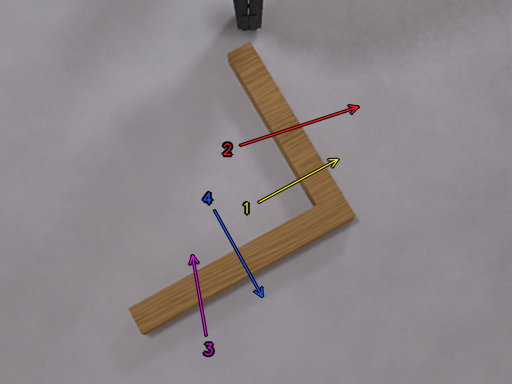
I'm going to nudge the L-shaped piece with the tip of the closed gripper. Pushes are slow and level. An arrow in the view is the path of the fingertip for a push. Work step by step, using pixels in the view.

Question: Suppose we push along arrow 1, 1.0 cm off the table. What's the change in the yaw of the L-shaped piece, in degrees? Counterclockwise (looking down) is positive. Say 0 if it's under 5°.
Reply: Center of mass: (261, 200)
Path: (258, 202) to (337, 159)
Looking along the push, its line passes 0.1 cm right of the center of mass.
That leaves almost no lever to turn it.
Answer: 0
